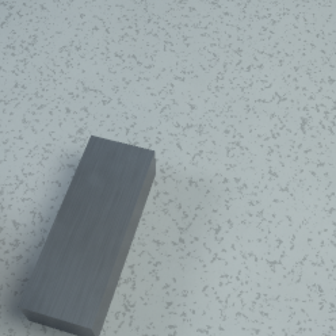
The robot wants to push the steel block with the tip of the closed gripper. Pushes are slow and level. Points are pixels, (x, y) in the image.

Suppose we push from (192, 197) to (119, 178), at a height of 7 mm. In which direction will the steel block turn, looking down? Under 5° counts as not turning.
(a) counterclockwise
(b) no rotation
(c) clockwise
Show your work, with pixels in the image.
In the image, it goes mostly left.
The center of mass is at (94, 233). Projected to the push's height, it's at (95, 237).
The push's line passes above the center of mass.
Pushing left, above the center of mass, turns it counterclockwise.
Answer: a
